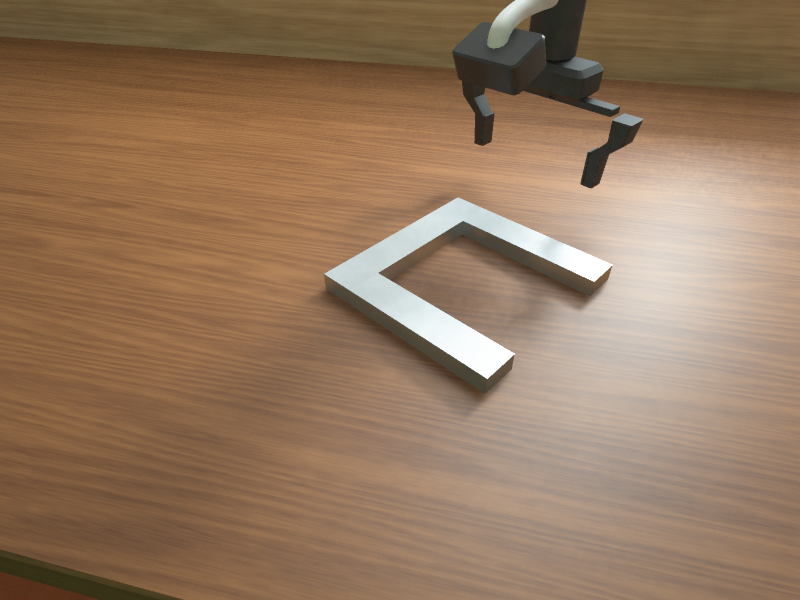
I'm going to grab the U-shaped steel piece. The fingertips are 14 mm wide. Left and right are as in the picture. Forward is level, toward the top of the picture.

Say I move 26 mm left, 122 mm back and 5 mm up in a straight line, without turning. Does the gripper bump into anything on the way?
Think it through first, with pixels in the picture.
Path of the gripper's tip: (532, 161) to (529, 226)
Height above the table: 40 mm to 46 mm
Nothing is in the way.
Answer: No
